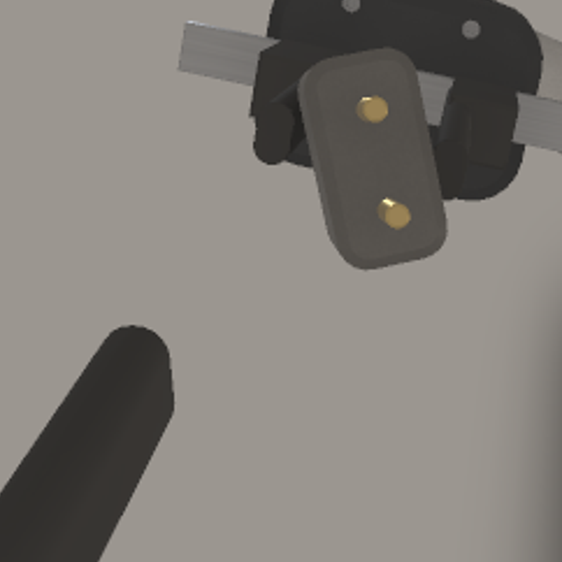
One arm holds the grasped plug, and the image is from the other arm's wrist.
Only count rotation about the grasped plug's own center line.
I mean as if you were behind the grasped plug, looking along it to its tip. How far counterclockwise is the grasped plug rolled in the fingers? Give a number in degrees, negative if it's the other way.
-23

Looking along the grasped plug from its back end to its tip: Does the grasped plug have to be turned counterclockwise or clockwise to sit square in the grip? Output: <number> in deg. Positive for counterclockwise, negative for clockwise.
23

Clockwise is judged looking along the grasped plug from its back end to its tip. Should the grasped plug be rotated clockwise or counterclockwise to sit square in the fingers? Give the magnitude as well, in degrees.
counterclockwise, 23°

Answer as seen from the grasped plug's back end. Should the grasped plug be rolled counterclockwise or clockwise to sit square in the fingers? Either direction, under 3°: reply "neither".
counterclockwise
